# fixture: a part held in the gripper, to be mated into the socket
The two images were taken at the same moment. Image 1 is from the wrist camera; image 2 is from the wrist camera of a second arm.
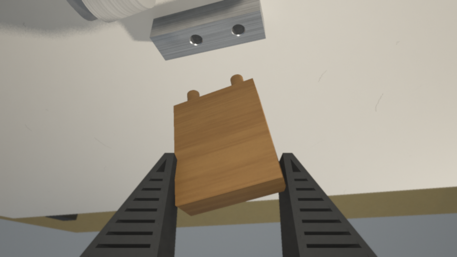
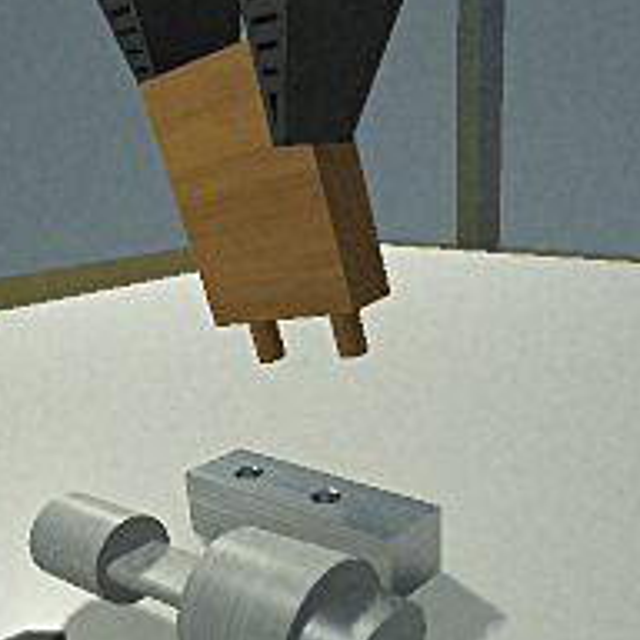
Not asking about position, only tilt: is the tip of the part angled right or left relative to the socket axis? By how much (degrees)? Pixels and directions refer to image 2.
11.3° right
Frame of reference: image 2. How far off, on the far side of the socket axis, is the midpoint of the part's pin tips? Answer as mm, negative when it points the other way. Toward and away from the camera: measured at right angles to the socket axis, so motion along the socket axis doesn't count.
4
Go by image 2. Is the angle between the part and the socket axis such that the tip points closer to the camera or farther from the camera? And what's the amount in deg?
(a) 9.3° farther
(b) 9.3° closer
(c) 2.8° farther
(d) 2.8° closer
d
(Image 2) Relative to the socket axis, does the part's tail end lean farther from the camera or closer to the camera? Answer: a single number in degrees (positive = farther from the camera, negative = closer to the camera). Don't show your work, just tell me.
2.8
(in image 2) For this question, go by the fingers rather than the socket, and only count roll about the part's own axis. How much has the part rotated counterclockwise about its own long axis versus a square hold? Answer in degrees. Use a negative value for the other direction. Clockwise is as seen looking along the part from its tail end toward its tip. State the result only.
18.5
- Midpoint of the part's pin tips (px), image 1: (214, 86)
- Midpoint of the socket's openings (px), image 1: (216, 35)
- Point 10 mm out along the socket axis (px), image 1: (216, 47)
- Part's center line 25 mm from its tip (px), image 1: (219, 119)
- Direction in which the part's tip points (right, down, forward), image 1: [-0.14, -0.78, 0.61]
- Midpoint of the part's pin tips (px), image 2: (312, 357)
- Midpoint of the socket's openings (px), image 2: (286, 483)
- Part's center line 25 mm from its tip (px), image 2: (283, 254)
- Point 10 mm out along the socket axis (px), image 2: (283, 446)
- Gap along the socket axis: 31 mm
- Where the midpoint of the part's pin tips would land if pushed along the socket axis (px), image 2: (320, 474)
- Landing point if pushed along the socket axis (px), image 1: (215, 47)
